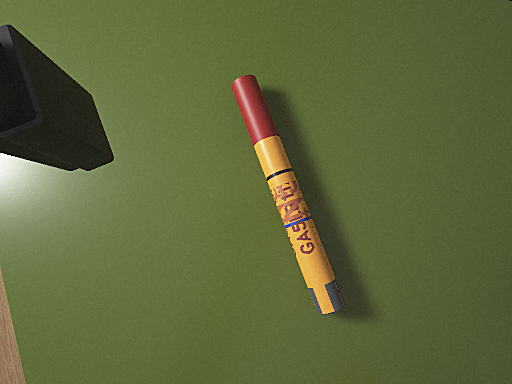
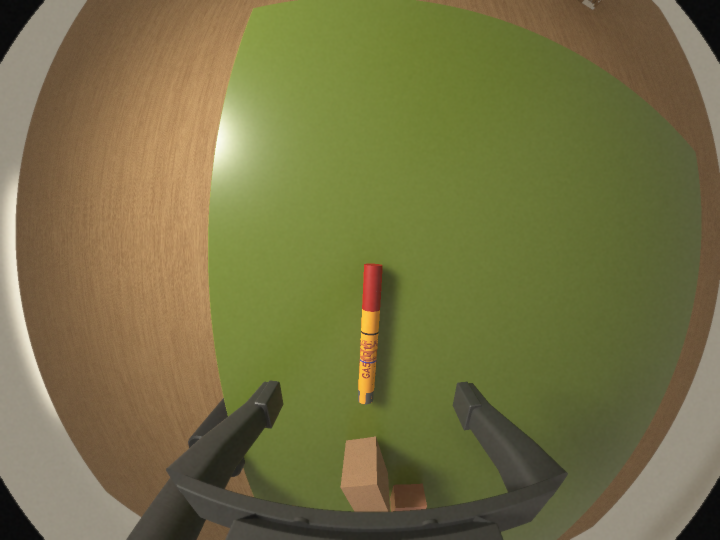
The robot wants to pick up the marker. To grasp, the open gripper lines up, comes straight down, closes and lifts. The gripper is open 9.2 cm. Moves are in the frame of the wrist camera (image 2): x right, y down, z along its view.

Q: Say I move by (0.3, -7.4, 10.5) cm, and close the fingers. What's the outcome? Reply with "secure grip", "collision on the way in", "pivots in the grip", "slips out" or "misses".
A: secure grip
